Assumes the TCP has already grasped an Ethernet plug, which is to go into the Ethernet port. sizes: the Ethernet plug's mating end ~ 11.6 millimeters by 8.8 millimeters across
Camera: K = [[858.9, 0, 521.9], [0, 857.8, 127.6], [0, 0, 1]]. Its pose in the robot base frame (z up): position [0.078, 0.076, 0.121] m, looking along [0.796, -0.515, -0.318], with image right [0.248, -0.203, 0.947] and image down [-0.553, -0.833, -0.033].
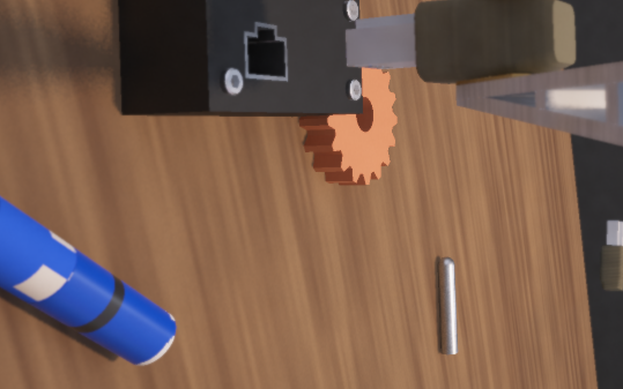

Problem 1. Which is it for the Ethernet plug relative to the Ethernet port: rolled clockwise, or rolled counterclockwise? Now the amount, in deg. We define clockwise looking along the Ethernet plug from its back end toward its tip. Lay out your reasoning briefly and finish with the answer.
Across its tip, its midline runs from (362, 26) to (364, 73)
Matched to the Ethernet port, that would run from (362, 26) to (364, 73)
So it's rolled about 0°
So: 0°

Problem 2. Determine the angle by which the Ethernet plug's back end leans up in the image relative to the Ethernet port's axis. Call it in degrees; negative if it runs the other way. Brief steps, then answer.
Tip at (363, 50)
30 mm back along its center line: (509, 37)
If it were straight, that would be at (514, 39)
The difference has a component of 2.5 px up in the image
At about 5.75 px/mm, that's 2.5 / 5.75 = 0.4 mm
Its back end leans asin(0.4 / 30) = 1° that way, so its tip points down in the image
So: +1

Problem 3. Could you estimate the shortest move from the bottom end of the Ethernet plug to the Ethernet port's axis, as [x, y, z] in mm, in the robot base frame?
[1.9, -1.0, 0.0]

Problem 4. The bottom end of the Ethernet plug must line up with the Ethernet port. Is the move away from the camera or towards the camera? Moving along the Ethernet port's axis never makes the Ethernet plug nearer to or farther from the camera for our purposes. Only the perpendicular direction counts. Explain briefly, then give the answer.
Tip at (363, 50), Ethernet port at (266, 57)
Gap along the axis ≈ 22.7 mm
Pushed straight in, it lands at (260, 57)
Its miss has a component of 6.4 px towards the camera
Scale that way ≈ 3.04 px/mm
Offset = 6.4 / 3.04 = 2.1 mm
So: away

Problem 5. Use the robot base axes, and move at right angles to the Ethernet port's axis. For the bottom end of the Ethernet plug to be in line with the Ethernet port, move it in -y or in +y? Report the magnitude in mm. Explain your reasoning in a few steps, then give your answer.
Move down in the image ≈ 0.0 mm, along [-0.45, -0.89, 0.00]
Move away from the camera ≈ 2.1 mm, along [0.89, -0.45, 0.00]
y: 0.0 × -0.89 + 2.1 × -0.45 = -0.9 mm
So: -y, 0.9 mm

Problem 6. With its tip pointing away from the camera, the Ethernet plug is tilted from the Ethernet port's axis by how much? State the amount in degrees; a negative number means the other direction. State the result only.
+5

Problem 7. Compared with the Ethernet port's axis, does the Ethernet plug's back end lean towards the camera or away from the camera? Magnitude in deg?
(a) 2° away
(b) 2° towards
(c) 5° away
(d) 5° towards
d

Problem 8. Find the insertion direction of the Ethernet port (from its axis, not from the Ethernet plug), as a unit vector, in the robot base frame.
[0.00, 0.00, -1.00]

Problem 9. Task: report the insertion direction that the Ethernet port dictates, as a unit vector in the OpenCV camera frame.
[-0.95, 0.03, 0.32]

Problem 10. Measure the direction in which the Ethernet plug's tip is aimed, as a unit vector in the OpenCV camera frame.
[-0.92, 0.04, 0.40]

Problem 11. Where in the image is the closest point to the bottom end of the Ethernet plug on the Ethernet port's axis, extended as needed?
(368, 50)
